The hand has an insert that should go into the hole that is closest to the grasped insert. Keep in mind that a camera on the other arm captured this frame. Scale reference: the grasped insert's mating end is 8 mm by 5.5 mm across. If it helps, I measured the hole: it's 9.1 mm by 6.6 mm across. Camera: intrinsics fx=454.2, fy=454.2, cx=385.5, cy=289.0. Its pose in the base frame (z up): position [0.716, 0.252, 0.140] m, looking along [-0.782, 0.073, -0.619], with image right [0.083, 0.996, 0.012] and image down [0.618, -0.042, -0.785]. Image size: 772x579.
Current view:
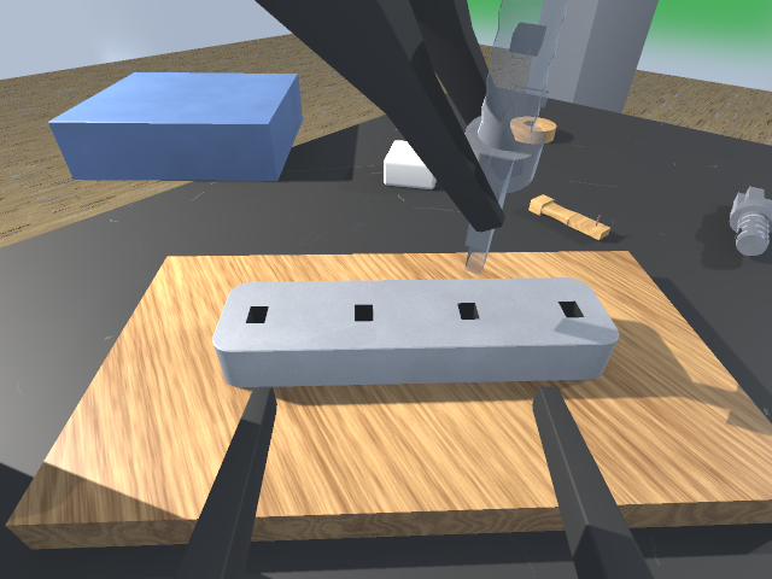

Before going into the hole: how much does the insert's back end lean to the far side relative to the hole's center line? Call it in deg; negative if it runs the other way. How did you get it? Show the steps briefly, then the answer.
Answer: If it were straight, the insert would be seen about 56° from end-on
It's seen about 44° from end-on
Its back end leans 56 - 44 = 12° to the near side, so its leading end points to the far side
So: -12

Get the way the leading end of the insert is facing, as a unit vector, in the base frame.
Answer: [-0.20, 0.03, -0.98]

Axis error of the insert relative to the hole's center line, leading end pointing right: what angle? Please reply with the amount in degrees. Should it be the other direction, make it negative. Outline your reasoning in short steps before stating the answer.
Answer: Leading end at (475, 264)
50 mm back along its center line: (506, 128)
If it were straight, that would be at (500, 111)
The difference has a component of 7.8 px right
At about 3.95 px/mm, that's 7.8 / 3.95 = 2.0 mm
Its back end leans asin(2.0 / 50) = 2° that way, so its leading end points left
So: -2

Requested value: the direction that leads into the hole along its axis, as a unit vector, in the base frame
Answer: [0.00, 0.00, -1.00]

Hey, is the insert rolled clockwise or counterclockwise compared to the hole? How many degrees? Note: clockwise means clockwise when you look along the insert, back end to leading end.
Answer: Clockwise, 25°

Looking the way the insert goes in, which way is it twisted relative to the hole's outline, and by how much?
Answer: Clockwise, 25°
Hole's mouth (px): (468, 311)
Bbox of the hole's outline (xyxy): [457, 302, 479, 319]
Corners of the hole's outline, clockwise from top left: (457, 303), (475, 302), (479, 319), (461, 319)
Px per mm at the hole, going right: 2.8
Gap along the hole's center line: 20.2 mm
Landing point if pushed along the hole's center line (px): (468, 310)
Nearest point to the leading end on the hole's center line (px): (475, 265)
